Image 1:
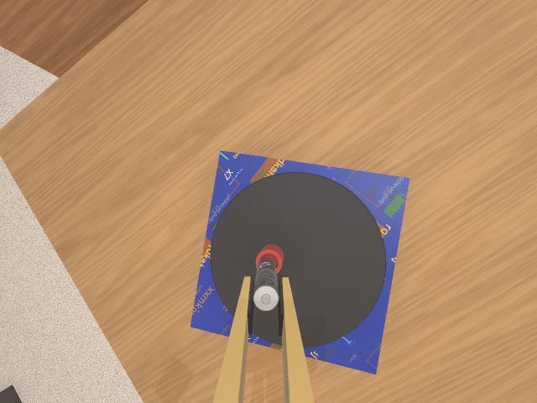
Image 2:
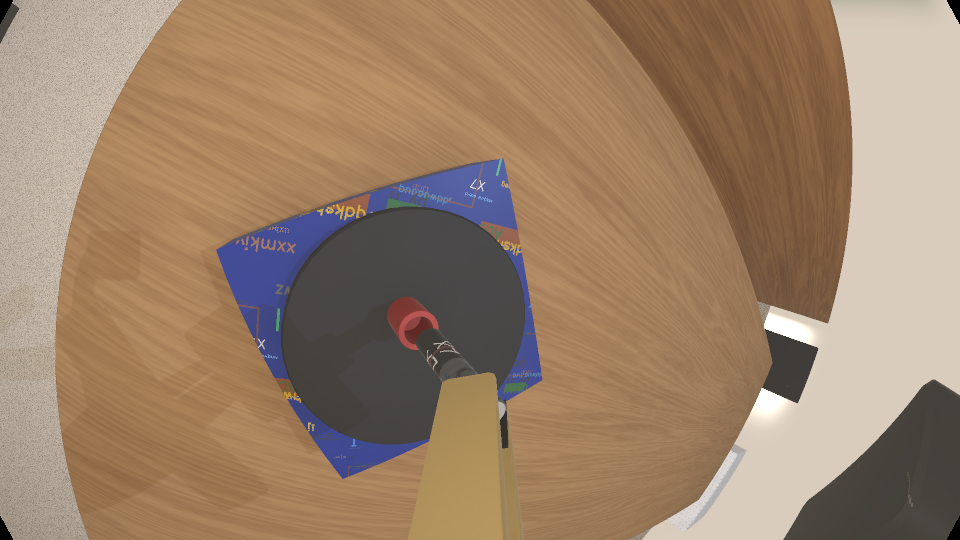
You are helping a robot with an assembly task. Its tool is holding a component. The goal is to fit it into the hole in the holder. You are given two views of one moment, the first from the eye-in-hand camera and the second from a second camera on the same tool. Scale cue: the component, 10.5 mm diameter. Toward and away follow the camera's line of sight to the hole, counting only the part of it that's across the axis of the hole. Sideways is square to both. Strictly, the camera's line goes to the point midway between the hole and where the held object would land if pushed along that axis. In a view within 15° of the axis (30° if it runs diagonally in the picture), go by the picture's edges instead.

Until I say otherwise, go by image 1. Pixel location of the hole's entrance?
[268, 262]

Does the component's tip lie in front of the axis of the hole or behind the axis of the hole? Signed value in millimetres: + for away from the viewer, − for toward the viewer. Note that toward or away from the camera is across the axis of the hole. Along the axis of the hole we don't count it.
-0.5

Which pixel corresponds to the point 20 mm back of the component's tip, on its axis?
[266, 277]

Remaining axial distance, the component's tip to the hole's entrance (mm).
10.0 mm

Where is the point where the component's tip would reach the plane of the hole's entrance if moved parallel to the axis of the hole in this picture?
[268, 262]

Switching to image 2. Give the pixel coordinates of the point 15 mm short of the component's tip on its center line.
[445, 361]

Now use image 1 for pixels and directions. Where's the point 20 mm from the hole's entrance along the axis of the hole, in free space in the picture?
[264, 272]

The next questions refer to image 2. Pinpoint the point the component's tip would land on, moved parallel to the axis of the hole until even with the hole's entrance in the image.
[420, 330]

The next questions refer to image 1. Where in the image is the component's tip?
[266, 266]

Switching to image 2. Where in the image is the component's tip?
[428, 339]

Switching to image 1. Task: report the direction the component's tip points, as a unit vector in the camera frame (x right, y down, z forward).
[0.00, 0.01, 1.00]

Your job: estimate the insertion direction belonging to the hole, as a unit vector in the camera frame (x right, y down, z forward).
[0.13, 0.02, 0.99]

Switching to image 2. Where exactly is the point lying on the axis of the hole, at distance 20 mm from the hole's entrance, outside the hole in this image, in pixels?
[437, 351]

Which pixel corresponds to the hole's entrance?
[418, 330]

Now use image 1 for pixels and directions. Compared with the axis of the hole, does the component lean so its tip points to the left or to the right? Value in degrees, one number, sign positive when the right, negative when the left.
-7

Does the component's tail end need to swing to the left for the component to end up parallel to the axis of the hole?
yes

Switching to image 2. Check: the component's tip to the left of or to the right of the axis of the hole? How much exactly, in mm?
0.5 mm right
